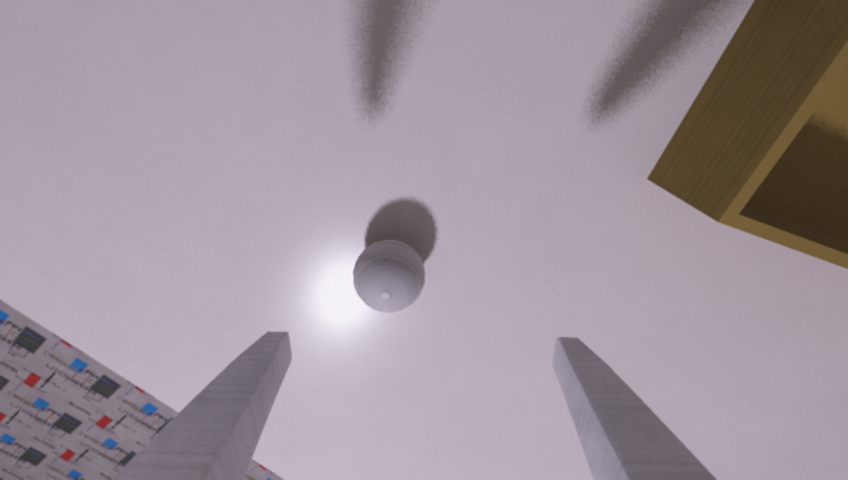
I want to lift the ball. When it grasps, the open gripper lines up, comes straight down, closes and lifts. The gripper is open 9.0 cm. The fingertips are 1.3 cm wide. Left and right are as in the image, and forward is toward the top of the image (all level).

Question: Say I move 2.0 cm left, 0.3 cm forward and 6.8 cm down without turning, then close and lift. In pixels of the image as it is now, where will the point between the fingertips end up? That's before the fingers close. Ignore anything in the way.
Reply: (383, 250)

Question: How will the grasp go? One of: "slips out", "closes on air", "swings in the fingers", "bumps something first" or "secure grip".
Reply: slips out
